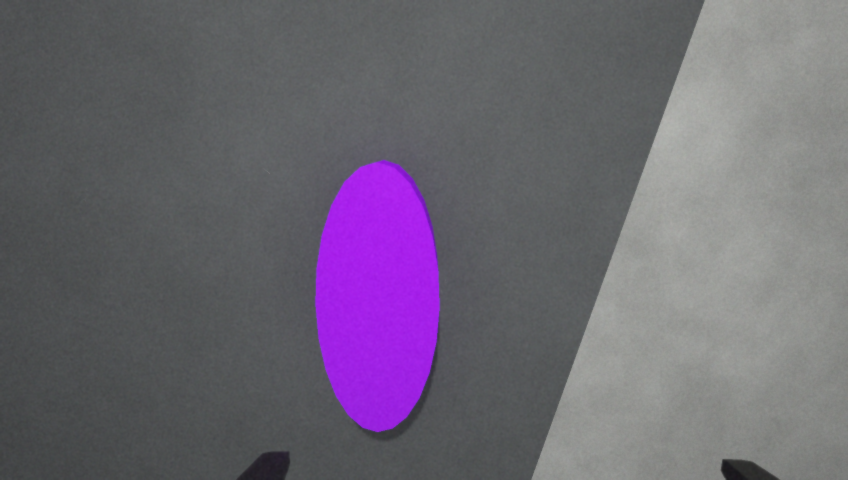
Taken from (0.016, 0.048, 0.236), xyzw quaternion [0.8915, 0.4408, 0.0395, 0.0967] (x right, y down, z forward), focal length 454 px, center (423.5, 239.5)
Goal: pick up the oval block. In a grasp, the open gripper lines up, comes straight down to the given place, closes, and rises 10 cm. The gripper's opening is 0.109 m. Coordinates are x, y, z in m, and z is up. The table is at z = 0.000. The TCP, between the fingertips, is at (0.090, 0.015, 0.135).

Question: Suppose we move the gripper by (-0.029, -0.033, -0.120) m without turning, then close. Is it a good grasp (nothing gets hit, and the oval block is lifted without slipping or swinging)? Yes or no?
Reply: Yes

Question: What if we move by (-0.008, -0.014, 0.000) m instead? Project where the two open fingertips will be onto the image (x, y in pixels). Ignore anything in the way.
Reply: (226, 463) and (655, 471)

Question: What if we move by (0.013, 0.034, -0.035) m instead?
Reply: (425, 357) and (766, 362)
